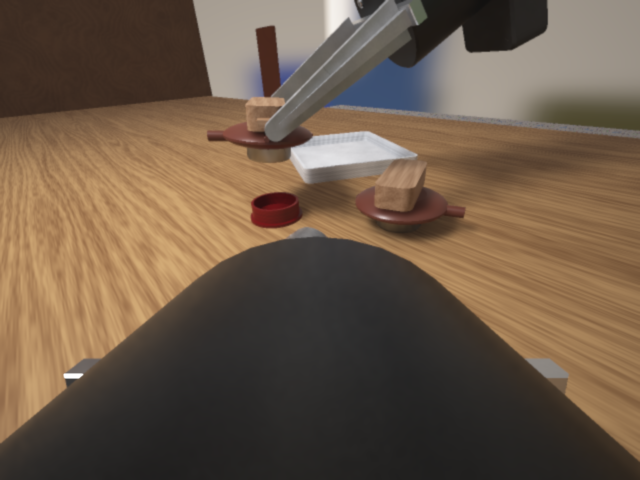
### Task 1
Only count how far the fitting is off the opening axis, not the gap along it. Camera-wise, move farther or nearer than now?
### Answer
Nearer
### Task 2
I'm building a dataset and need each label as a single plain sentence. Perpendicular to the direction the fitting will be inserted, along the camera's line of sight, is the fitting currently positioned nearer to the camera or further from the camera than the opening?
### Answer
It is positioned further from the camera.
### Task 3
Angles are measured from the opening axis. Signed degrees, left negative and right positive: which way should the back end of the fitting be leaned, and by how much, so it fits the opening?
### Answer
-4.7°
